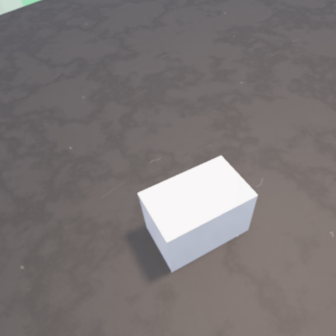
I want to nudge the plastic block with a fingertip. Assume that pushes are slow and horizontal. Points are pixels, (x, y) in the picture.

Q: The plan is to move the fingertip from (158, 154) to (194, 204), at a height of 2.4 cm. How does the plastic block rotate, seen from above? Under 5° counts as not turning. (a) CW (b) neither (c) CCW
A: b
